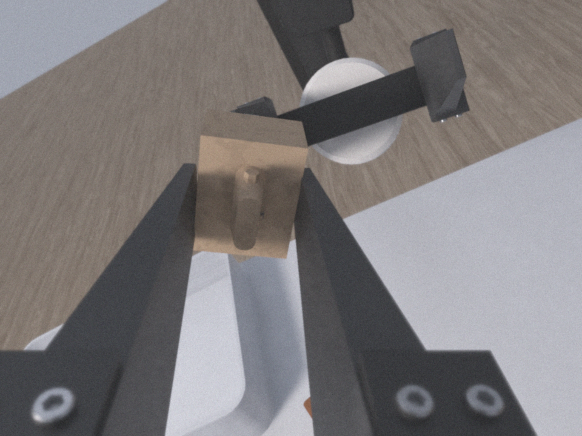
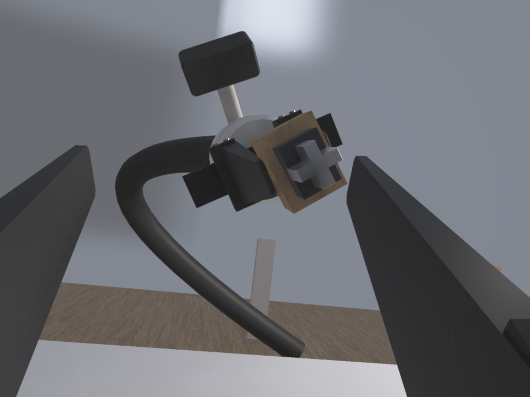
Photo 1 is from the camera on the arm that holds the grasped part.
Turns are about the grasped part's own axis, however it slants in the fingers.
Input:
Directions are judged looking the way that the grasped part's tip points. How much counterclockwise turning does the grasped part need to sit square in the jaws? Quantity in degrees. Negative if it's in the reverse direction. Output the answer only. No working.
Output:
5

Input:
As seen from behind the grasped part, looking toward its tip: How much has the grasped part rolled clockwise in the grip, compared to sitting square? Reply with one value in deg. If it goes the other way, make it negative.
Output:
5

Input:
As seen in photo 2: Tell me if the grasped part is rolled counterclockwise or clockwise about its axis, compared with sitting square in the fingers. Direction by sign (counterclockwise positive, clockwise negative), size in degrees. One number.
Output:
5
